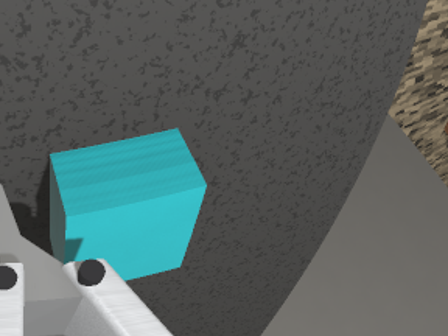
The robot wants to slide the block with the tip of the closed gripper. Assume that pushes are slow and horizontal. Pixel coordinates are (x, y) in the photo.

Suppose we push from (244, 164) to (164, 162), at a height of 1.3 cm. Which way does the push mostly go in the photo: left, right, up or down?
left

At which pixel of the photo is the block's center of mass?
(120, 215)

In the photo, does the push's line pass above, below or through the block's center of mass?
Above it

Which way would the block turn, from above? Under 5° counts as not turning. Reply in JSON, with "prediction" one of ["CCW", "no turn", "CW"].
{"prediction": "CCW"}
